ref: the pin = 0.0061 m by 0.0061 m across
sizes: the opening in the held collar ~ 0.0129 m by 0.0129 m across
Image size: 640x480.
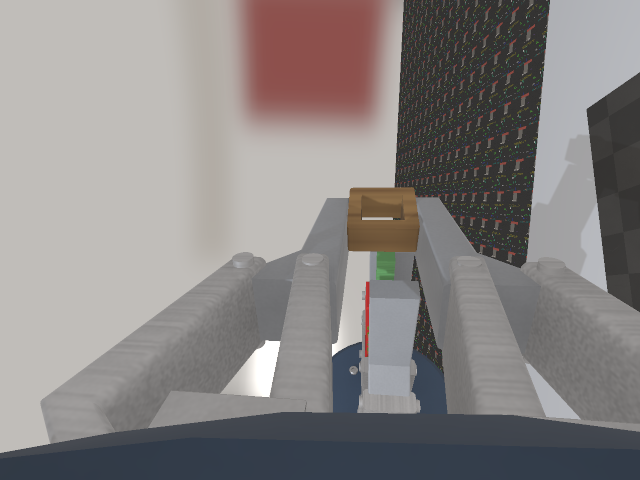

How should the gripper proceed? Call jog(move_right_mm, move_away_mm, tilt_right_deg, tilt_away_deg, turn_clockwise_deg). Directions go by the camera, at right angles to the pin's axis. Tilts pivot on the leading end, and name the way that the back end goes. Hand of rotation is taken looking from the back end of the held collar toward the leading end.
jog(2.0, -1.1, 0, 0, 0)
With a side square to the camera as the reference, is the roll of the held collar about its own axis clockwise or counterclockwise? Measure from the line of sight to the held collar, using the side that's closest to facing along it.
Counterclockwise
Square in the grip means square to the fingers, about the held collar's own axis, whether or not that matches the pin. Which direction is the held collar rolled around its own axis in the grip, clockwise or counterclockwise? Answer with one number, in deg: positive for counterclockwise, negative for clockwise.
0
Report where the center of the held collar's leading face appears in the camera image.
(381,230)
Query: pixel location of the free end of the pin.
(386,254)
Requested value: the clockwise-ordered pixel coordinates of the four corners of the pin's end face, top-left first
(376,248), (394,248), (395,261), (377,261)
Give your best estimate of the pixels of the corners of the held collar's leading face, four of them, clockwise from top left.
(350,210), (411,210), (416,252), (347,251)
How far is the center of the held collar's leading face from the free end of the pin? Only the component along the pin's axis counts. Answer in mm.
10.2 mm
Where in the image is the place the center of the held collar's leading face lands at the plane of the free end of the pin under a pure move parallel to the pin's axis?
(380,252)
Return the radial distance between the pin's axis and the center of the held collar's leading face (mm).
2.3 mm
